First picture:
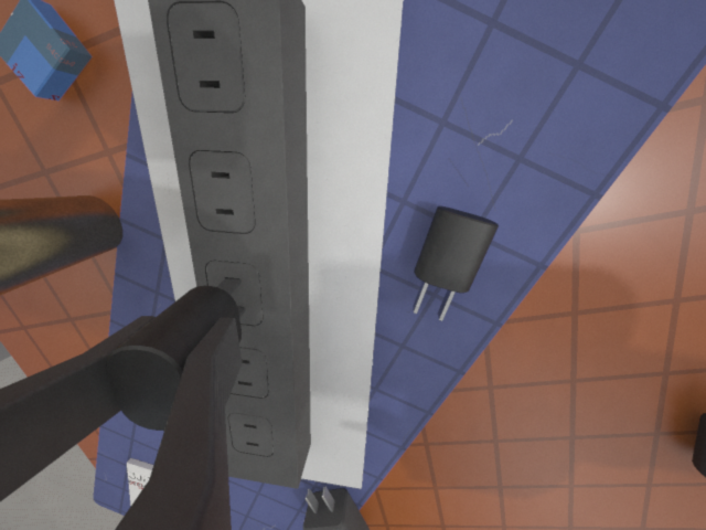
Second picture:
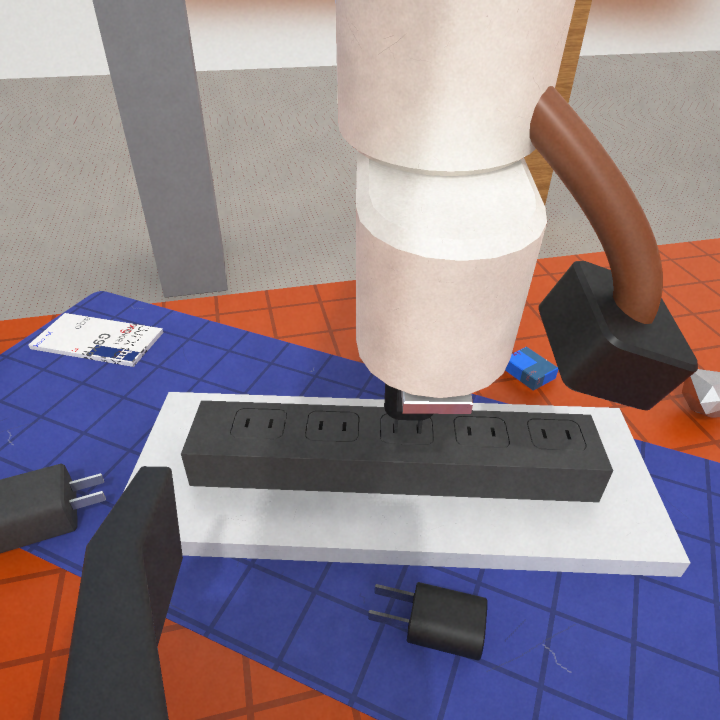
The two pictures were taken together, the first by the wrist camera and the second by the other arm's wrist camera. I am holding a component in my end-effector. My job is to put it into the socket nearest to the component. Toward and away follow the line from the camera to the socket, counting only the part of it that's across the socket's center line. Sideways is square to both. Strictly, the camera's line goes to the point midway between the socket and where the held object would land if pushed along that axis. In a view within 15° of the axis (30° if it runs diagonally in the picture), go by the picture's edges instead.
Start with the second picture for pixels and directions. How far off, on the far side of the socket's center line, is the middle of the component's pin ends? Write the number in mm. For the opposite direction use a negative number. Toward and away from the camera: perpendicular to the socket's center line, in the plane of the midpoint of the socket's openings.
-1.0
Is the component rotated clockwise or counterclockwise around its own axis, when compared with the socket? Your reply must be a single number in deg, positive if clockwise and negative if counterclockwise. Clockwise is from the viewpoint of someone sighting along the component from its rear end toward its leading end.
-2
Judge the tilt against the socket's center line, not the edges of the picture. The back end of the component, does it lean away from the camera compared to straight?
No
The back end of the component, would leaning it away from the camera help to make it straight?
Yes
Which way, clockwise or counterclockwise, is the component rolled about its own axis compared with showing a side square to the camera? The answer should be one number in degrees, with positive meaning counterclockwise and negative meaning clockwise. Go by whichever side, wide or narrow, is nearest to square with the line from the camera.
7
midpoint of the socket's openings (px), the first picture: (234, 294)
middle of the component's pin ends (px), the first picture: (236, 294)
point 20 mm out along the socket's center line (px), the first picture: (204, 320)
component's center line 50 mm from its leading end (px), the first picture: (150, 390)
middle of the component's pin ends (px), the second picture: (407, 429)
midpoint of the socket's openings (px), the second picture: (406, 428)
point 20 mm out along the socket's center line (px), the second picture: (409, 401)
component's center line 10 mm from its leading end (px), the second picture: (408, 417)
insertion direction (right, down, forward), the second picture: [-0.01, 0.78, 0.63]
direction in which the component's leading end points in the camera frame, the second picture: [0.00, 0.71, 0.71]
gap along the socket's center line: 0.5 mm
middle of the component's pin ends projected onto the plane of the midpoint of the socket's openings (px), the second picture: (407, 430)
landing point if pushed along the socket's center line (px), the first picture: (236, 293)
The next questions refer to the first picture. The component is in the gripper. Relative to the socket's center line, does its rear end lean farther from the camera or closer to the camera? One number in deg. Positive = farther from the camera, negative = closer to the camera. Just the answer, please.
-4
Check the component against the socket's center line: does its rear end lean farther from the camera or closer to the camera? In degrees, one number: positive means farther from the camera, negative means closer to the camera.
-4
